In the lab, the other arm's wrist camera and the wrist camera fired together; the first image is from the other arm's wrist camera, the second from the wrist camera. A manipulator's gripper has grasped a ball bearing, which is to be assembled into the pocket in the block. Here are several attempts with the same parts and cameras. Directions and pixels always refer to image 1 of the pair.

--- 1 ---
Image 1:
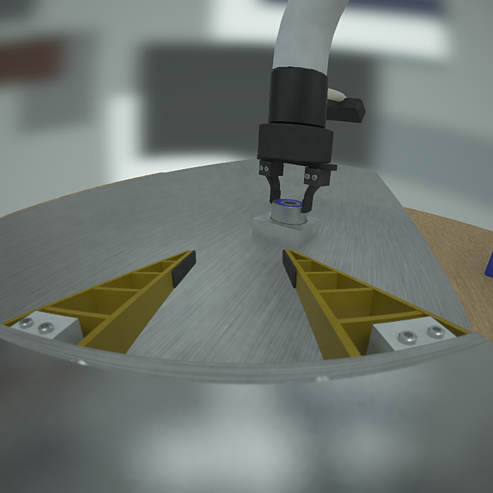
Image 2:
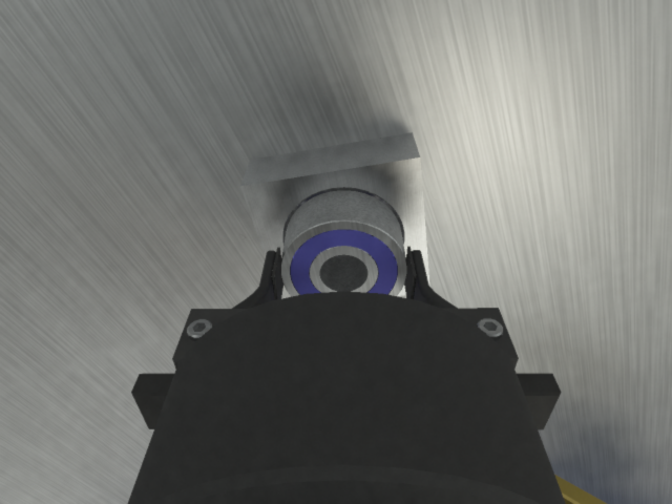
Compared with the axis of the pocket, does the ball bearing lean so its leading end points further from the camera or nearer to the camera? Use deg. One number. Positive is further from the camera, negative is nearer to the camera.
0

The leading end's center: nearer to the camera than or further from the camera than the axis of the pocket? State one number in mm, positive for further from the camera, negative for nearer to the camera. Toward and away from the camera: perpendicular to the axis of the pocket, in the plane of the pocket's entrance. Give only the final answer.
0.0

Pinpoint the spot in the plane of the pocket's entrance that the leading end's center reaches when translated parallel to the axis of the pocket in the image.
[288, 218]

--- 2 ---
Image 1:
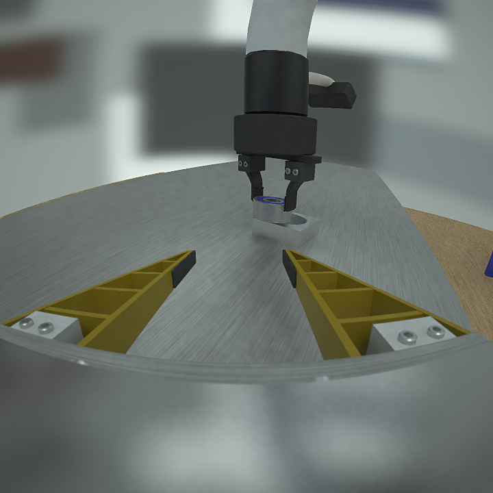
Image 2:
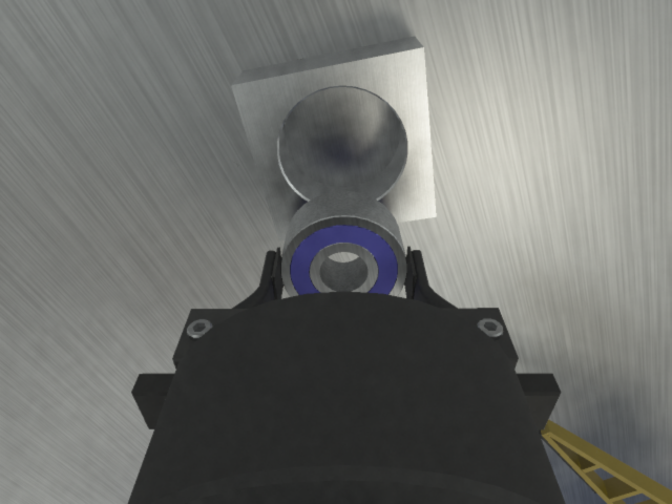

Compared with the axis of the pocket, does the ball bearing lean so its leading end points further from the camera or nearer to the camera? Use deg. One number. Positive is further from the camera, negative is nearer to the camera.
-2

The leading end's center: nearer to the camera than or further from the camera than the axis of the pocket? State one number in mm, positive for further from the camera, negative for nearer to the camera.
-24.1

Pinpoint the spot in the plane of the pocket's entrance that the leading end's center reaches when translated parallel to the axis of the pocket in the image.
[270, 223]

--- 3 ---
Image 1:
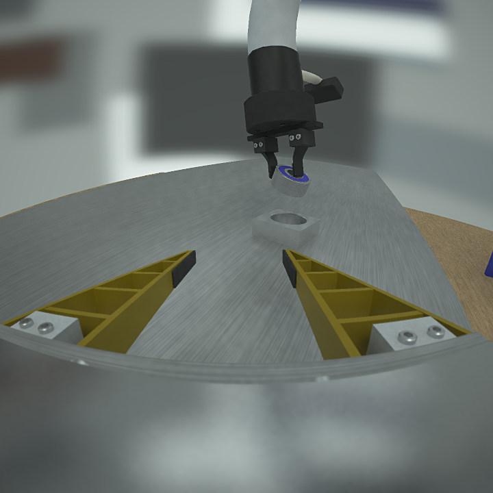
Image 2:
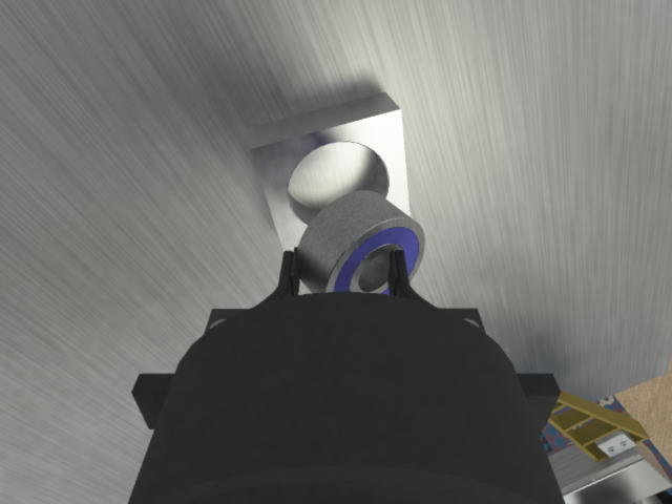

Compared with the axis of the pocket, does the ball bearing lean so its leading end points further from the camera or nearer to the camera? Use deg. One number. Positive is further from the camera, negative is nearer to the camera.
15

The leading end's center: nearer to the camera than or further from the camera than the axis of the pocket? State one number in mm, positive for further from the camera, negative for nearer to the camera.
3.0

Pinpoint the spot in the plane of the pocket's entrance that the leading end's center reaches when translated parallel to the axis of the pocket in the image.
[285, 217]

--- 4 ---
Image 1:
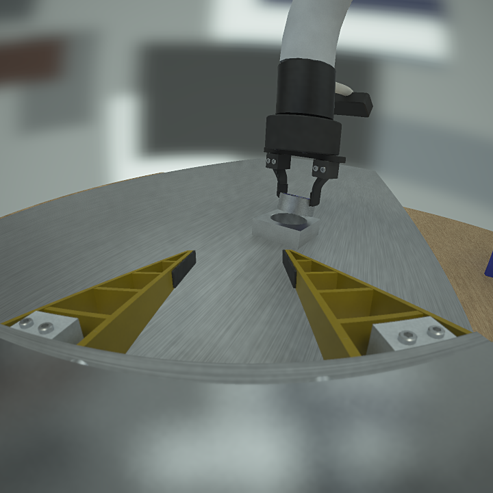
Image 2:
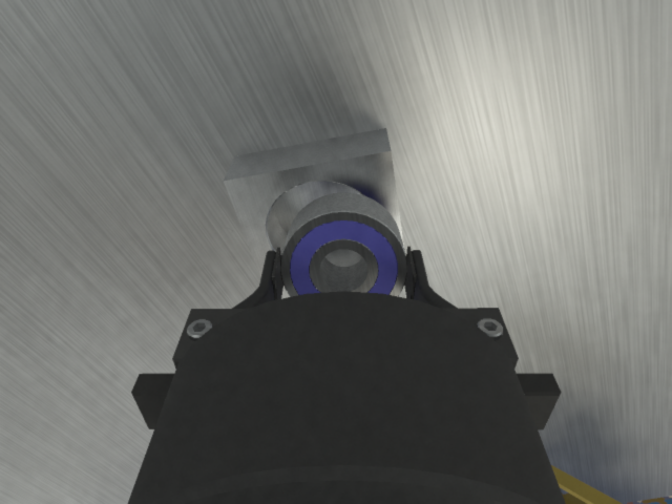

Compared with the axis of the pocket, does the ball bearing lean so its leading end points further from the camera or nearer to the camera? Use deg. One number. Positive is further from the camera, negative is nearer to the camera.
-10

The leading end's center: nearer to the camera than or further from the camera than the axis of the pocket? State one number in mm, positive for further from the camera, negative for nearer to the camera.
-4.7

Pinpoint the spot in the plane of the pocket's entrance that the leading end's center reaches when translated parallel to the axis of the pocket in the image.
[294, 220]

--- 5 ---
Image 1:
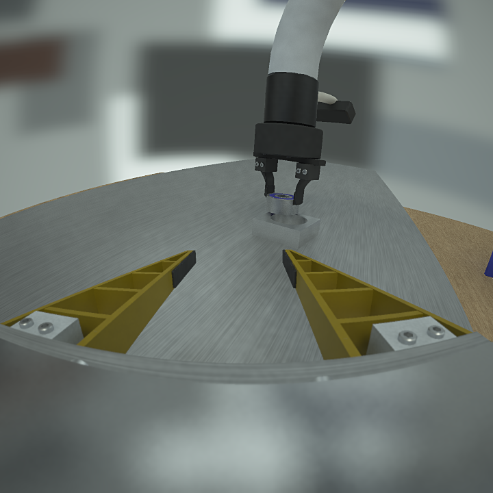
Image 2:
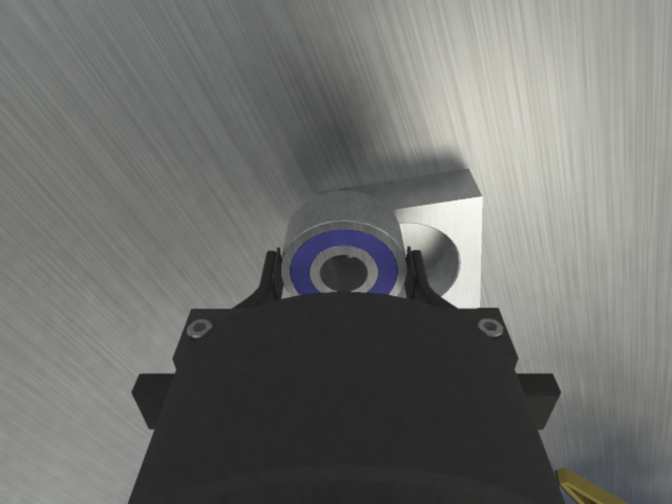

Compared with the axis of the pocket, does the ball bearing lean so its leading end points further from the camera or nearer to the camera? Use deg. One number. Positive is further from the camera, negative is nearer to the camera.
-1

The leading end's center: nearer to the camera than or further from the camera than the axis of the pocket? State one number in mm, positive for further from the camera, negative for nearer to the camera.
24.6

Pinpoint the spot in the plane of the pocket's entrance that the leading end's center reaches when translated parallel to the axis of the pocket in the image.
[281, 211]
